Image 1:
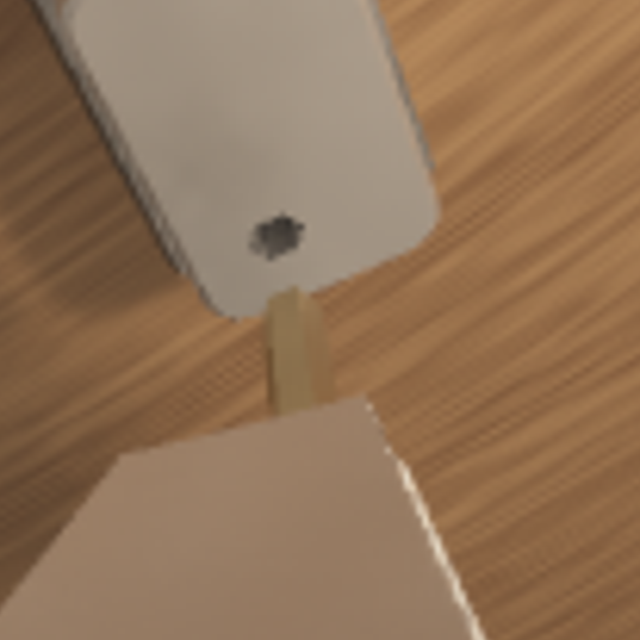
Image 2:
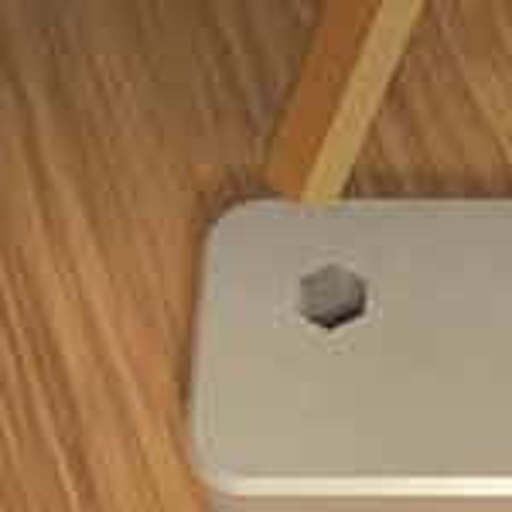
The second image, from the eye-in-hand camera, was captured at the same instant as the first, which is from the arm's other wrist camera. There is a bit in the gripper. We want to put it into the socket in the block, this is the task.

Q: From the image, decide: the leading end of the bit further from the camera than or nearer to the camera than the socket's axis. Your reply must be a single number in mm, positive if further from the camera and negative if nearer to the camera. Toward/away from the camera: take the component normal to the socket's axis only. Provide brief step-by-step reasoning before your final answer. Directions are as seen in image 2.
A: Image 2: tip at (298, 177), socket at (331, 296)
Image 1: tip at (291, 313), socket at (276, 237)
Let g be the gap along the axis, d the offset away from image 2's camera, and s the offset to the right in image 2
s ≈ 0.5 mm
In image 2 it looks 8.4 mm out along the axis: 0.66 g + 0.76 d = 8.4
In image 1 it looks -1.4 mm across the axis (right is positive): -0.93 d - 0.36 s = -1.4
Solving: g = 11.2 mm, d = 1.3 mm
=> +1.3
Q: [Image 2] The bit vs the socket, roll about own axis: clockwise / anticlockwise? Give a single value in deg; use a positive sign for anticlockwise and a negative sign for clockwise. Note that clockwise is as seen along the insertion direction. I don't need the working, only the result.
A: 0
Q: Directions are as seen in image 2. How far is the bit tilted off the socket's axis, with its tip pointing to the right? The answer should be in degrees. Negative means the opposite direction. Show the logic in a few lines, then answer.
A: Tip at (298, 177)
10 mm back along its center line: (339, 77)
If it were straight, that would be at (262, 65)
The difference has a component of 69.4 px to the right
At about 14.13 px/mm, that's 69.4 / 14.13 = 4.9 mm
Its rear end leans asin(4.9 / 10) = 29° that way, so its tip points to the left
=> -29
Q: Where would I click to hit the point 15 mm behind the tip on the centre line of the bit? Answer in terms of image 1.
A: (297, 362)
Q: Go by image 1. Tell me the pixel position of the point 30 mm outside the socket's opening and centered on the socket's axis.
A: (355, 441)
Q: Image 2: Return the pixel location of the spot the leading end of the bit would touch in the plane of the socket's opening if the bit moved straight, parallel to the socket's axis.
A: (333, 282)
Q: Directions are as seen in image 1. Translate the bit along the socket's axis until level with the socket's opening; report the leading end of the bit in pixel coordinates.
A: (264, 242)
